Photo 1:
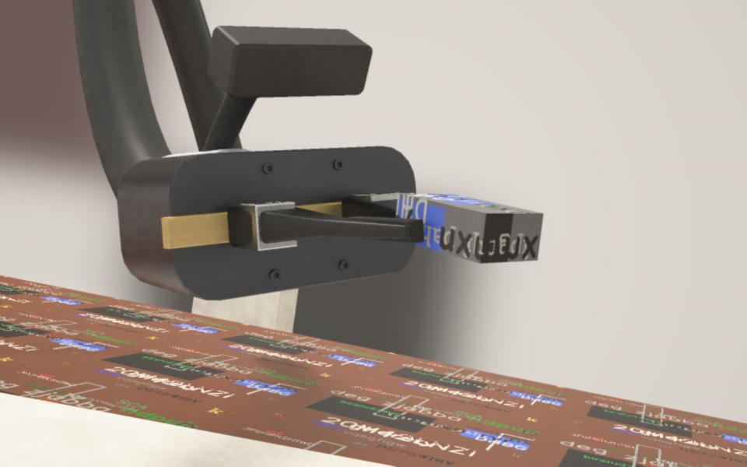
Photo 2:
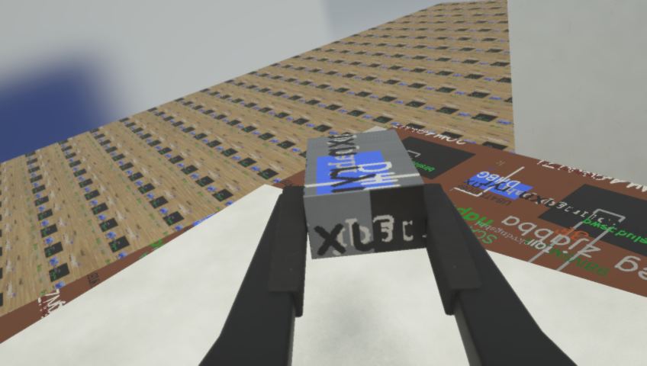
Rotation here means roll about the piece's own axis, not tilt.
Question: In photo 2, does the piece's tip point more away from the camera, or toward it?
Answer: away
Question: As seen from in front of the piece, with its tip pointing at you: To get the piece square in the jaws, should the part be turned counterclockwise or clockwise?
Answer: counterclockwise
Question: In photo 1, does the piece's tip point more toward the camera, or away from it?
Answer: toward
